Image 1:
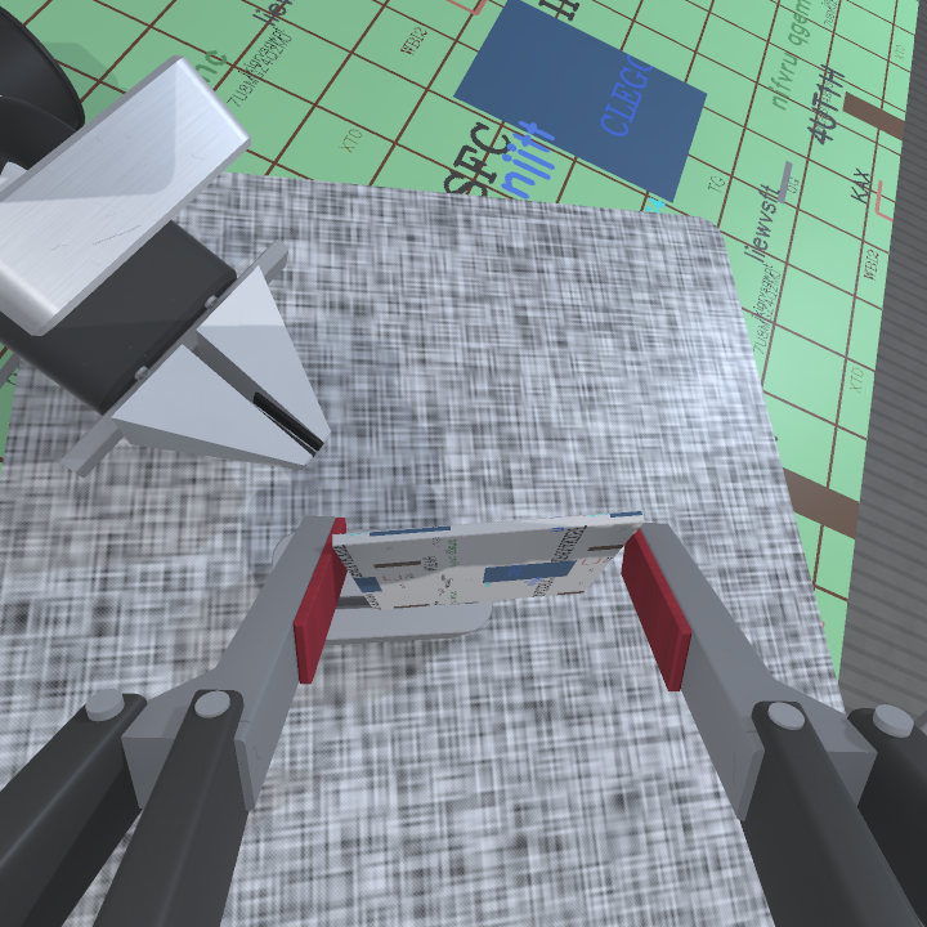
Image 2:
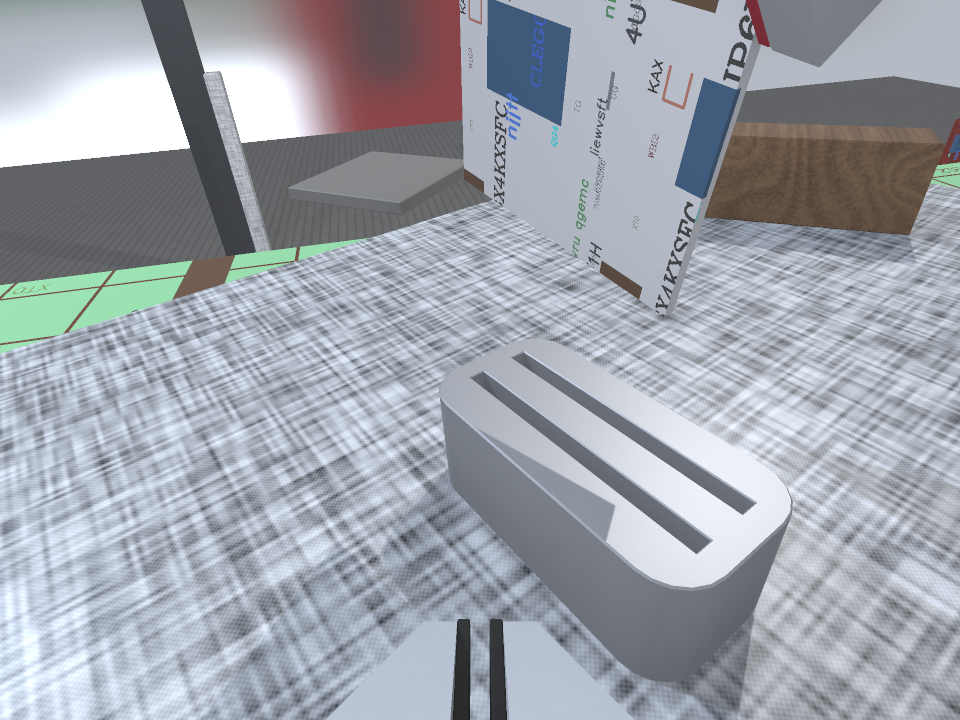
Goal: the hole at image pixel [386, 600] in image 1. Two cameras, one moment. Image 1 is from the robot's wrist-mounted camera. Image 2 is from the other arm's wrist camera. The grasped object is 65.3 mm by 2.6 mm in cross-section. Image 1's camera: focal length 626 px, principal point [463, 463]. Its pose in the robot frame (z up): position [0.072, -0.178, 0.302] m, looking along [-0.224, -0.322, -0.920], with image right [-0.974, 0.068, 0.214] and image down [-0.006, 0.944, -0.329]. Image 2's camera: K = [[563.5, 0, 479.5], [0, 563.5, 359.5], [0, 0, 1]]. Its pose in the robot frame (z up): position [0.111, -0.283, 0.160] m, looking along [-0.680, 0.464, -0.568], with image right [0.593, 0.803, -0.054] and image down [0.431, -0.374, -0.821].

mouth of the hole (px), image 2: [612, 417]
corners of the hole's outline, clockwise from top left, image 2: [511, 357], [523, 351], [755, 502], [742, 513]
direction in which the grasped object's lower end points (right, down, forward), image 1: [-0.01, 0.40, 0.92]
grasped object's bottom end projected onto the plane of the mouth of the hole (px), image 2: [551, 361]
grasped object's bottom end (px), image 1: [478, 597]
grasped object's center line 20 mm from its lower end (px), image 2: [563, 152]
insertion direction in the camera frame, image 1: [-0.21, 0.33, 0.92]
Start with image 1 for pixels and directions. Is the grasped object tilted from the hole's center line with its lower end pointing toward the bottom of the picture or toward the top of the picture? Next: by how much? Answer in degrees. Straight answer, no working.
4.0 degrees down
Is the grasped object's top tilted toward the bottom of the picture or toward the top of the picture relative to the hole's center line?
up
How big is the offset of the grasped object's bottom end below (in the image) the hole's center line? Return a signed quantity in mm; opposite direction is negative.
3
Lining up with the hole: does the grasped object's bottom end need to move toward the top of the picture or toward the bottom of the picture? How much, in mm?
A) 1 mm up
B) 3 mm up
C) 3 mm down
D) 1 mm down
B
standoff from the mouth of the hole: 34 mm
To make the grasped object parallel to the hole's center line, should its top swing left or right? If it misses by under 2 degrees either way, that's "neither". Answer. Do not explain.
right
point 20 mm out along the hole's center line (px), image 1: [392, 592]
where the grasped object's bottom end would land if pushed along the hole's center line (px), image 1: [456, 610]
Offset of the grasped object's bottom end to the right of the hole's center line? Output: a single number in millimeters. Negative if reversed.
25
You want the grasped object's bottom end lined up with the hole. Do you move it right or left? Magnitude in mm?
25 mm left
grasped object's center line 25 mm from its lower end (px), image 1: [481, 578]
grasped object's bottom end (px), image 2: [554, 237]
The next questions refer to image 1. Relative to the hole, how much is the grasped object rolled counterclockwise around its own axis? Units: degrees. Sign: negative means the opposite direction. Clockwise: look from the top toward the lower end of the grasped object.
0.4
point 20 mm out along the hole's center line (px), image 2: [620, 343]
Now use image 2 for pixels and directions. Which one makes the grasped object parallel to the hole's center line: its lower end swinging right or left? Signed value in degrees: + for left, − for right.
-5.0
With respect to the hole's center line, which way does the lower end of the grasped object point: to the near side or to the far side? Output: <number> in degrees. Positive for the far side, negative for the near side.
11.4
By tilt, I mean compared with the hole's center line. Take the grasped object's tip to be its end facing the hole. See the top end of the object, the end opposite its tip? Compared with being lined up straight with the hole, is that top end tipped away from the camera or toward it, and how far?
Toward the camera, 11.4 degrees.
